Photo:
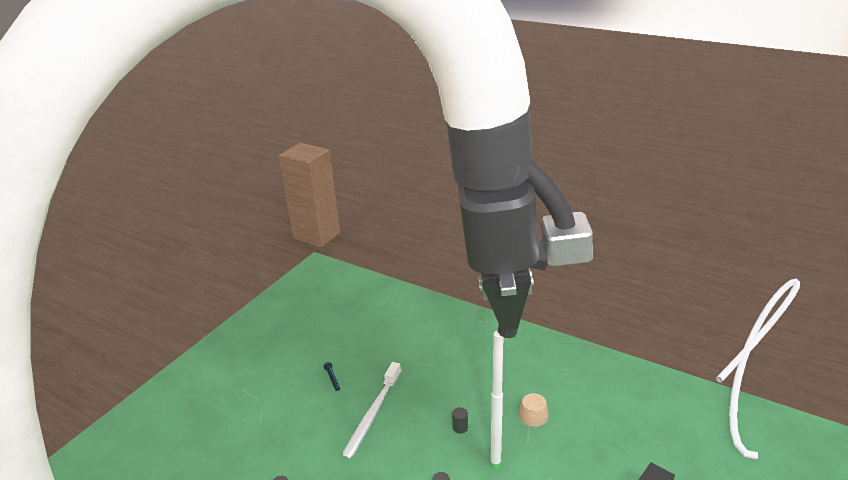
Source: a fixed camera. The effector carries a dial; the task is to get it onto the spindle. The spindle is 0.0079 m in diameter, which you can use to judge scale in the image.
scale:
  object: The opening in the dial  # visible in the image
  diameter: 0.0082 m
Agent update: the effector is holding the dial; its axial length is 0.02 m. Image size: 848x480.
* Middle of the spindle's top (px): [498, 333]
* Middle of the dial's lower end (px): [507, 332]
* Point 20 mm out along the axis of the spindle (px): [498, 313]
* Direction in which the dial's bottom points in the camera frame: [-0.07, 0.83, 0.56]
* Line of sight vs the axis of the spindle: 50 degrees
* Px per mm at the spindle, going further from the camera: 0.8
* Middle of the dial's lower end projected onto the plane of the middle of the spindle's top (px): [507, 333]
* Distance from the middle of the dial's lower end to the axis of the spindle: 6.8 mm
